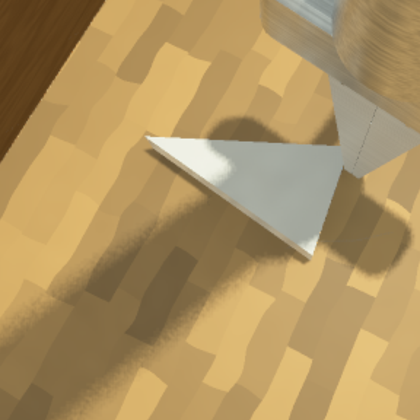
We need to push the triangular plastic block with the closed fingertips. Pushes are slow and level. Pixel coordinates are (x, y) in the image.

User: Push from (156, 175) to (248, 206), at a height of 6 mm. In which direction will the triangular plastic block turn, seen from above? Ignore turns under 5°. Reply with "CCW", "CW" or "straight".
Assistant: straight
